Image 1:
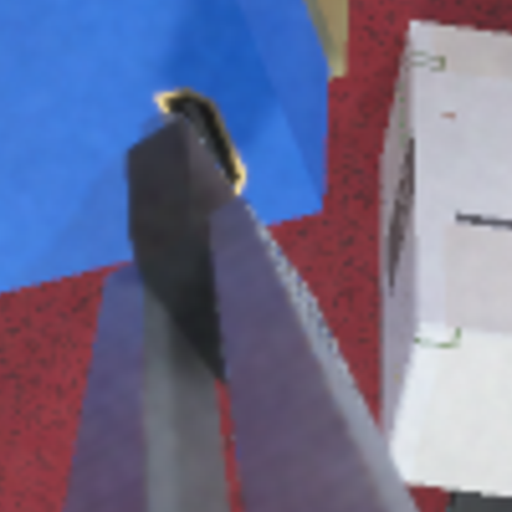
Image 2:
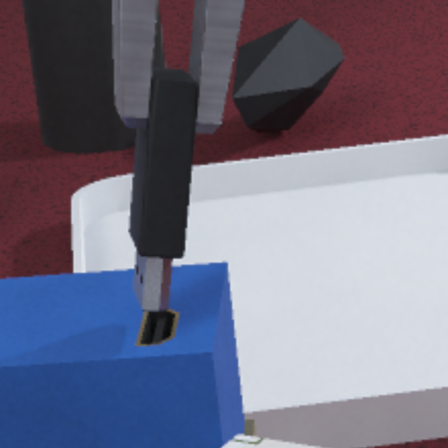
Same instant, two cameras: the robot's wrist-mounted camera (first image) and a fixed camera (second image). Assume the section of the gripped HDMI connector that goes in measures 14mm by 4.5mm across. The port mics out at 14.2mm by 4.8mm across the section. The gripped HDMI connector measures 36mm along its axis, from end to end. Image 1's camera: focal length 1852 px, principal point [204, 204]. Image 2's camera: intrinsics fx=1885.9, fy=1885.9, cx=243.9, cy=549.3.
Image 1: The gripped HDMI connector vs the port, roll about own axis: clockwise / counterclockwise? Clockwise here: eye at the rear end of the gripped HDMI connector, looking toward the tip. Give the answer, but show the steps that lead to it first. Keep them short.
Across its tip, its midline runs from [175, 172] to [210, 151]
Matched to the port, that would run from [173, 169] to [212, 155]
So it's rolled about 12° counterclockwise
Answer: Counterclockwise

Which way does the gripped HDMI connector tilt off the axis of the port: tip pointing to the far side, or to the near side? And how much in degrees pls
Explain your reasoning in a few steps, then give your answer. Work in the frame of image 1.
If it were straight, the gripped HDMI connector would be seen about 34° from end-on
It's seen about 22° from end-on
Its rear end leans 34 - 22 = 12° to the near side, so its tip points to the far side
Answer: Far side, 12°

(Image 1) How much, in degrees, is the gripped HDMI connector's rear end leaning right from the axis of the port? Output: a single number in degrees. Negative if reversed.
+6

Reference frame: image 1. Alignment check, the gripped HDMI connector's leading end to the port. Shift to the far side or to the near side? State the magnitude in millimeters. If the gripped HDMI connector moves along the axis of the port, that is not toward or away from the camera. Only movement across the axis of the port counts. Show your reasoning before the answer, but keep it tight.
Image 1: tip at [192, 162], port at [205, 146]
Image 2: tip at [151, 301], port at [158, 326]
Let g be the gap along the axis, d the offset away from image 1's camera, and s the offset to the right in image 1
s ≈ -1.1 mm
In image 1 it looks 1.9 mm out along the axis: 0.56 g + 0.83 d = 1.9
In image 2 it looks 4.2 mm out along the axis: 0.93 g - 0.3 d - 0.21 s = 4.2
Solving: g = 4.1 mm, d = -0.5 mm
Answer: Far side, 0.5 mm
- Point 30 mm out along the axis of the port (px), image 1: [182, 314]
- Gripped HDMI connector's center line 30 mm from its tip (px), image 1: [206, 281]
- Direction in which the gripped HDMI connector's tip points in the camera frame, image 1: [-0.05, -0.40, 0.92]
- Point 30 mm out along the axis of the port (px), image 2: [135, 147]
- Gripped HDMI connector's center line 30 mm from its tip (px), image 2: [166, 114]
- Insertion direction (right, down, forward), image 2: [0.10, 0.87, 0.48]
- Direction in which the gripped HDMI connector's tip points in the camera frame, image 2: [-0.10, 0.93, 0.35]
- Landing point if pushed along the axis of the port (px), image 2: [154, 324]
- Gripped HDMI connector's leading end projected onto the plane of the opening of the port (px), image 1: [195, 141]

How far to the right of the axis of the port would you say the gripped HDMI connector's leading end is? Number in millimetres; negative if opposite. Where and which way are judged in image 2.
-0.7

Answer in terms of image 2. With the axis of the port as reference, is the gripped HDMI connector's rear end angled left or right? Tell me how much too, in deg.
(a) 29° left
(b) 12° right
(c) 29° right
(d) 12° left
b
